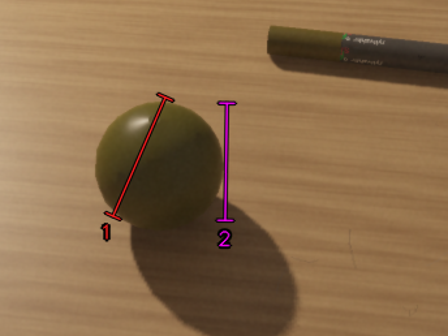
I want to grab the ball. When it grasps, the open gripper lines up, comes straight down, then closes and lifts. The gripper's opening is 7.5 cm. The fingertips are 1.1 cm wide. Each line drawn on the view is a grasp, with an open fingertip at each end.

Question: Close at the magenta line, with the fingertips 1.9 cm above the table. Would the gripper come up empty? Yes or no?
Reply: Yes
